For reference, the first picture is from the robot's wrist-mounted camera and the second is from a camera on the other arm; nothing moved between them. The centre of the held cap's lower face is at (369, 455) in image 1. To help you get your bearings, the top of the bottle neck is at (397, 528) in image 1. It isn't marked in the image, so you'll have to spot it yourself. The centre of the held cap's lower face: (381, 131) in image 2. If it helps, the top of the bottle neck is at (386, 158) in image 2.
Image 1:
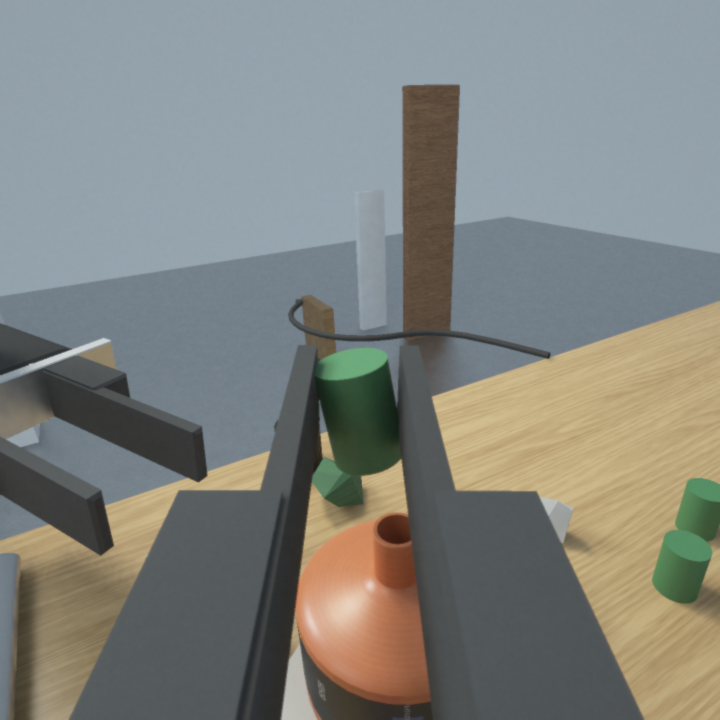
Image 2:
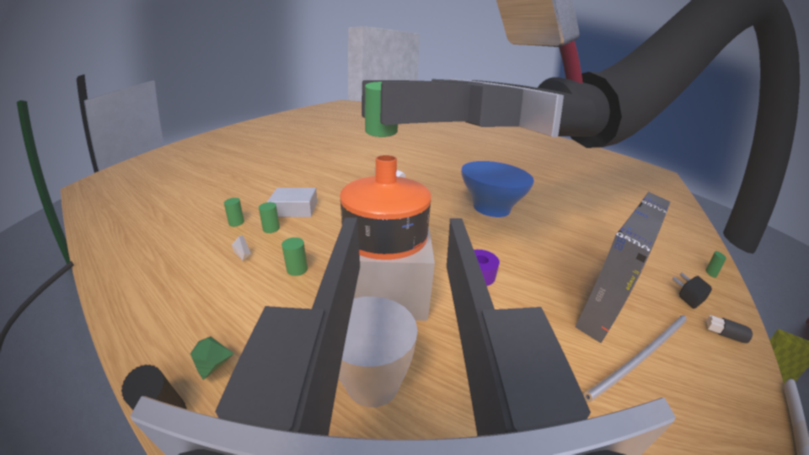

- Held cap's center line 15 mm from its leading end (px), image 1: (357, 401)
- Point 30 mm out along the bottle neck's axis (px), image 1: (395, 426)
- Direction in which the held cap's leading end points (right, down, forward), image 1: [0.19, 0.91, 0.37]
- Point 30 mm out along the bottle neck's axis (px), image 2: (387, 106)
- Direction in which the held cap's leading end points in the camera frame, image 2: [-0.06, 0.77, 0.63]
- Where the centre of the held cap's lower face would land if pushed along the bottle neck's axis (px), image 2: (380, 162)
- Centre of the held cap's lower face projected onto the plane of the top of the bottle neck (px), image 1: (371, 511)
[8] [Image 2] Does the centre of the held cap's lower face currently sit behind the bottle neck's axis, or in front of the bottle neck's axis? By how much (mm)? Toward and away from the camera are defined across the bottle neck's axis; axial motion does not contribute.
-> 8.3 mm in front
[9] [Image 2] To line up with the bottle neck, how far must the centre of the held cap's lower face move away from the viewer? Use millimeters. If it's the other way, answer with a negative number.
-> 8.3
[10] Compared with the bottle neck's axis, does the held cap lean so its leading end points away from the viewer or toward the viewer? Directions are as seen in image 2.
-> Away
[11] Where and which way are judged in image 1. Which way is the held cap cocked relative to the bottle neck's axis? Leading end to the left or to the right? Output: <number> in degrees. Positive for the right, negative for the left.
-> 9
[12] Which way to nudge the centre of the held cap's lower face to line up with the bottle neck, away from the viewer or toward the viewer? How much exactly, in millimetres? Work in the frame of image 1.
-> 6.3 mm toward
